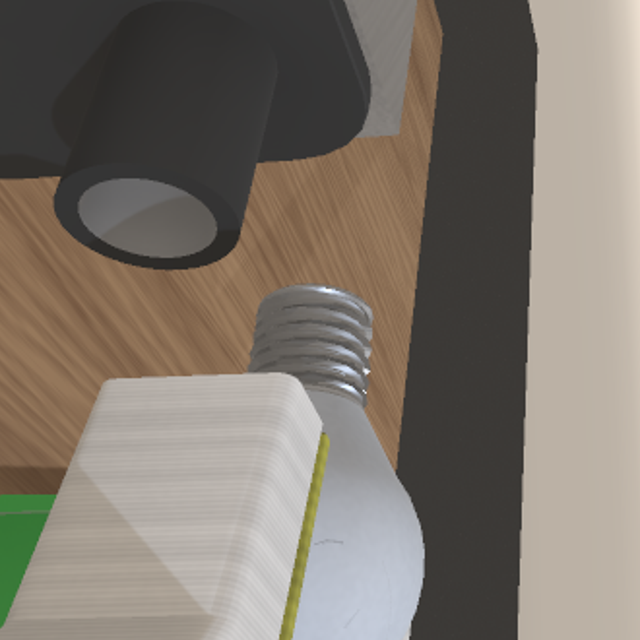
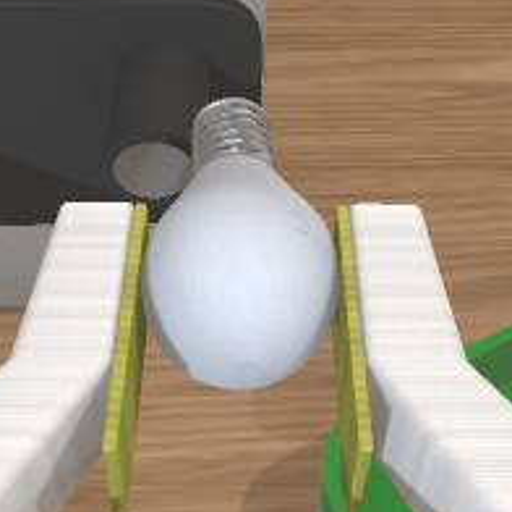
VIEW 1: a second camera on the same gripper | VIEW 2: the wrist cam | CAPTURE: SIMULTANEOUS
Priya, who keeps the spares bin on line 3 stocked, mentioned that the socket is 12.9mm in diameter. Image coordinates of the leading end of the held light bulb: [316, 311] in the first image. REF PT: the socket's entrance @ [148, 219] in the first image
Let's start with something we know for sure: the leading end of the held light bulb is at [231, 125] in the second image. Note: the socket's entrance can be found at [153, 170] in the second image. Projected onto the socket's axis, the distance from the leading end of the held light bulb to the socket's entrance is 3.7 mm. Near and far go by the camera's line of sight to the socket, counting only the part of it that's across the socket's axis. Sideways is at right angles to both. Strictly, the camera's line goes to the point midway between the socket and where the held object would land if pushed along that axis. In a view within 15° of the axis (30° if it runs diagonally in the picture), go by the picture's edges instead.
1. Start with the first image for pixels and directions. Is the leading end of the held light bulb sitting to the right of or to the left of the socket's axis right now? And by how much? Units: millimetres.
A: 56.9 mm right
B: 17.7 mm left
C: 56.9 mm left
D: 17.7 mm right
D
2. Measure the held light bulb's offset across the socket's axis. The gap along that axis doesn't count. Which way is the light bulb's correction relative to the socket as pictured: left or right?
Left
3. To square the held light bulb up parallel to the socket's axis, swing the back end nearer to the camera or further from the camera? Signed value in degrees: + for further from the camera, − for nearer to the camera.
-1
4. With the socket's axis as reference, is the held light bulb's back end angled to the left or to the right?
right
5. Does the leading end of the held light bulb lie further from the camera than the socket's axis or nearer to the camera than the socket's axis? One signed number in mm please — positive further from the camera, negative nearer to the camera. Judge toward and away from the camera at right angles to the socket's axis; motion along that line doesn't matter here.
5.3
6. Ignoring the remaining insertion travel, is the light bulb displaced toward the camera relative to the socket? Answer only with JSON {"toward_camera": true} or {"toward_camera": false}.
{"toward_camera": false}
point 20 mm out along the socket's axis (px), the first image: [93, 403]
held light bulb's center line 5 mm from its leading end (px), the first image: [311, 354]
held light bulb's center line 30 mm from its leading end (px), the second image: [242, 301]
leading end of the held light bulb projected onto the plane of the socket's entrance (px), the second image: [230, 108]
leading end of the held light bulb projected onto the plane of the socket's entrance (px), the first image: [321, 281]
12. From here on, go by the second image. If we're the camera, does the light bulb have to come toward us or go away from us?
away from us
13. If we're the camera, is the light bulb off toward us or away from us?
toward us
